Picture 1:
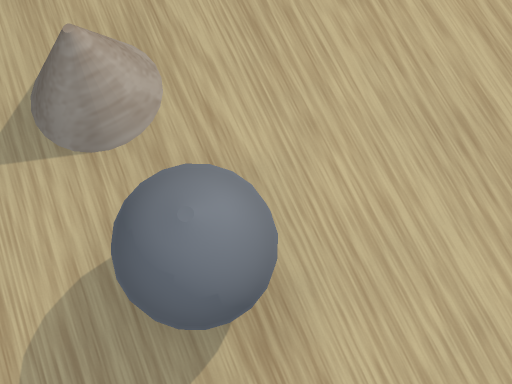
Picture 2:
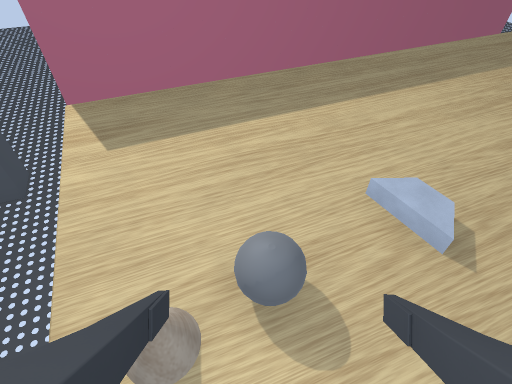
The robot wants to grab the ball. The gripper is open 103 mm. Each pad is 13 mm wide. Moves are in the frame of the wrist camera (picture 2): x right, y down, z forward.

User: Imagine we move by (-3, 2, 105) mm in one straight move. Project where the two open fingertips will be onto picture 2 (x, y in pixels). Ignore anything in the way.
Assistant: (201, 259) and (326, 262)

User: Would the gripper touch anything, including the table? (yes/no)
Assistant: no

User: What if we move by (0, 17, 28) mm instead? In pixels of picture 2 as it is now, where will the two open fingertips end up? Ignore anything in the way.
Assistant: (183, 315) and (362, 318)

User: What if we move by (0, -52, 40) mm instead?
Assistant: (187, 195) and (355, 198)

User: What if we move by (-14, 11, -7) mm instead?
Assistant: (136, 331) and (359, 335)

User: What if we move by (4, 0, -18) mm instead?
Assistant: (167, 318) and (409, 323)
